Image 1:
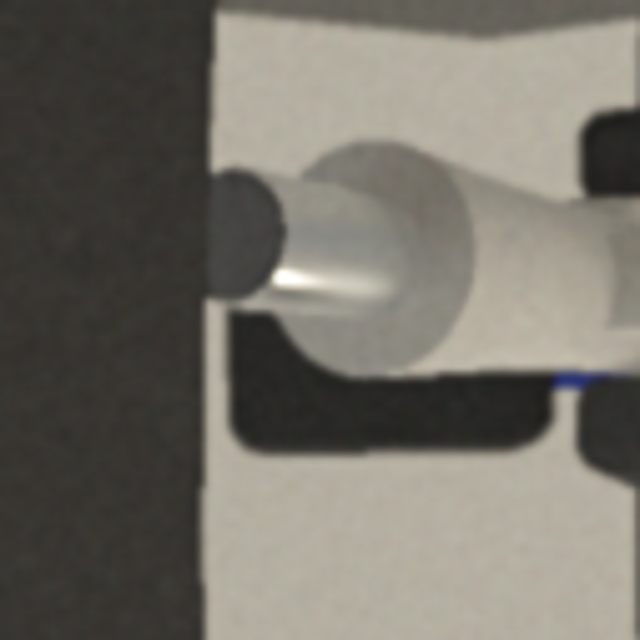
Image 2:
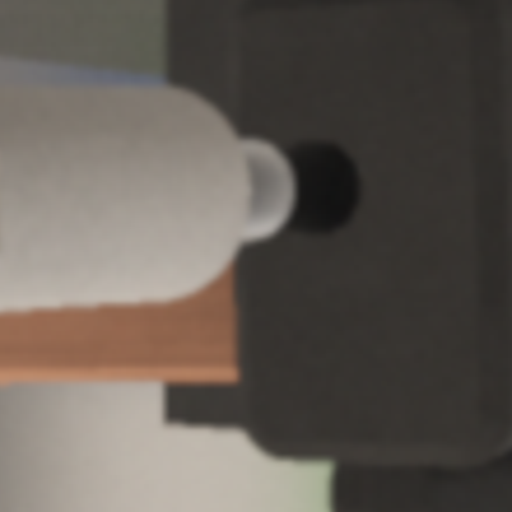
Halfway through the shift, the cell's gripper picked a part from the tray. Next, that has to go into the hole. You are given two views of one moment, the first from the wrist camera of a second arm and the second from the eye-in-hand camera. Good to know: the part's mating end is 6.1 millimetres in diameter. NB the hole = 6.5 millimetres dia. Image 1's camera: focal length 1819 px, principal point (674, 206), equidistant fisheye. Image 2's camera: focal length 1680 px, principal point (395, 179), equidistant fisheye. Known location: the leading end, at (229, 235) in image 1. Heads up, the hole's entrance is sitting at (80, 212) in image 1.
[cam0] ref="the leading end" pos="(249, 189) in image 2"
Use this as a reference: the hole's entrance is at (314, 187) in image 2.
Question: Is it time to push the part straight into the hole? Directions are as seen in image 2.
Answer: Yes. It's lined up and straight, so slide it straight in.
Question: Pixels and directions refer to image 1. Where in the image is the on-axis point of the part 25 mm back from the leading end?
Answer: (470, 272)
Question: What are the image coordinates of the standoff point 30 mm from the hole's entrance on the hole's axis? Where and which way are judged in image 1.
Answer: (424, 265)
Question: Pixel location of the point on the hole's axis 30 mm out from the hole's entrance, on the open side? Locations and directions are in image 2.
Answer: (95, 194)
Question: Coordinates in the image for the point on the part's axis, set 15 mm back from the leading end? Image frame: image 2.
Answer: (134, 193)
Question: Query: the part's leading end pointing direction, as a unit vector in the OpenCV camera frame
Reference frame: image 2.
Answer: [0.33, -0.01, 0.94]
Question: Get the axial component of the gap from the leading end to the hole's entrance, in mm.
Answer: 10.8
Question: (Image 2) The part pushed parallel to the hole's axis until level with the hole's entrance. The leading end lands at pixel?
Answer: (314, 187)
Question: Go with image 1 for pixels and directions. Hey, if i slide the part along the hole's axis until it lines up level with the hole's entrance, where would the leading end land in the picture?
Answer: (80, 212)
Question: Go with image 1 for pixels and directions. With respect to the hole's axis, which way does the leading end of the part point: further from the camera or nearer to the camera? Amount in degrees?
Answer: 0 degrees
